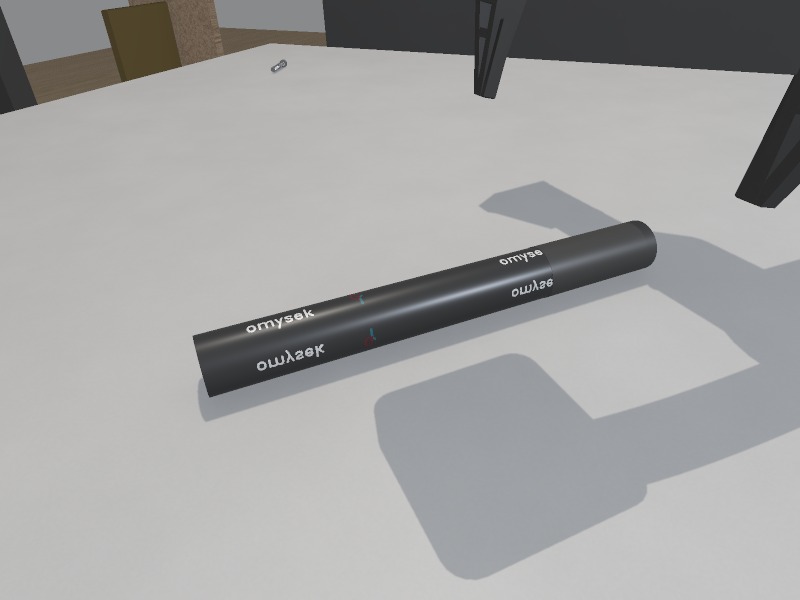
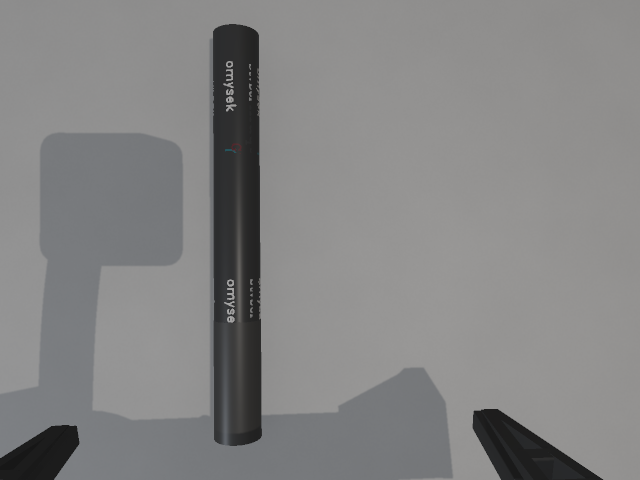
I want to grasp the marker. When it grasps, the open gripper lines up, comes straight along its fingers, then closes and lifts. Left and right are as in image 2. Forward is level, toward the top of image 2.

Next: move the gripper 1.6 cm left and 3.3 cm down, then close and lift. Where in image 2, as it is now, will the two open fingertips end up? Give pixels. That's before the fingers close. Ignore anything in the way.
(76, 398) and (393, 387)

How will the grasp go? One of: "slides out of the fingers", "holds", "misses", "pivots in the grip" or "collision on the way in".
holds
